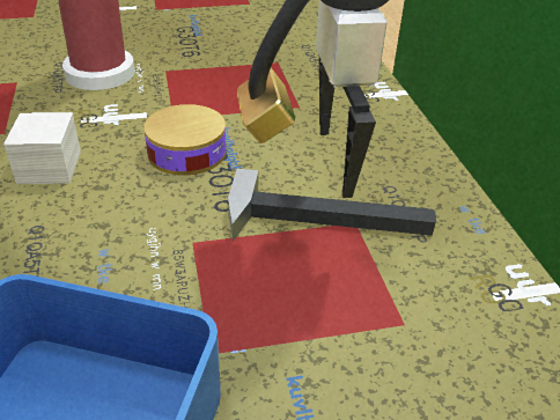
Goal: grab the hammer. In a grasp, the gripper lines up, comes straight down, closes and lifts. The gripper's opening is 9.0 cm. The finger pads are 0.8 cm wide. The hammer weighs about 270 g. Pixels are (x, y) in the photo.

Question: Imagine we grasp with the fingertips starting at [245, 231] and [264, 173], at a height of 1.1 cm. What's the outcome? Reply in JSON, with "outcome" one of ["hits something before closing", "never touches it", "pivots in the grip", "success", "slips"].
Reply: {"outcome": "success"}
